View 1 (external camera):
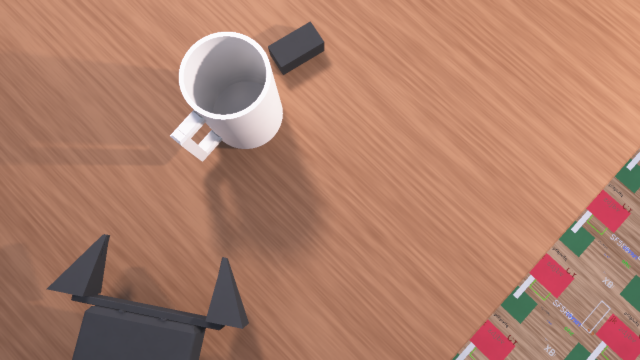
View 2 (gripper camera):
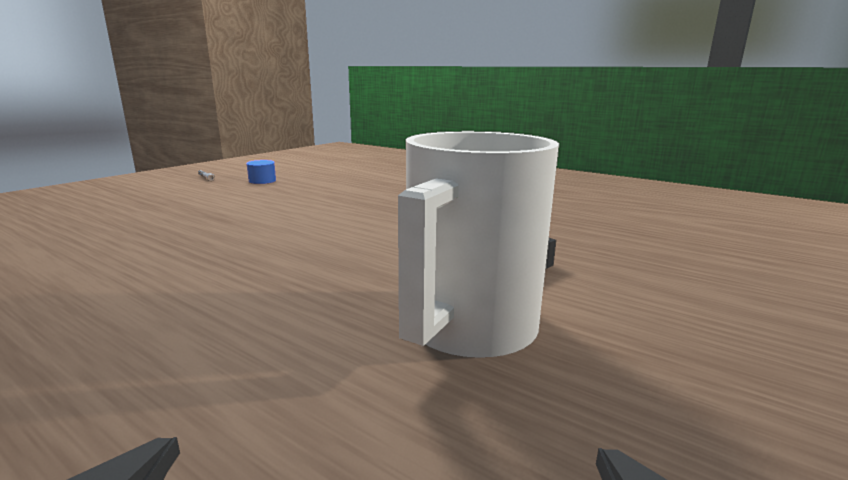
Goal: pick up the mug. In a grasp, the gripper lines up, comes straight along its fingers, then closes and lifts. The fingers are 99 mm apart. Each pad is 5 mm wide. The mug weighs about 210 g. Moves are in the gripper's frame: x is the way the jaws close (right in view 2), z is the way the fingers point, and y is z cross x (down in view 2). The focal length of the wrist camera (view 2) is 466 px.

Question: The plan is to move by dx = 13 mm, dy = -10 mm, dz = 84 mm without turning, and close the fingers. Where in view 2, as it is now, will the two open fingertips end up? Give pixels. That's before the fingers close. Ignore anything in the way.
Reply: [315, 269] and [563, 274]

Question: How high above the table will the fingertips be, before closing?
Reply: 52 mm

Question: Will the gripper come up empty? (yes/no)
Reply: yes
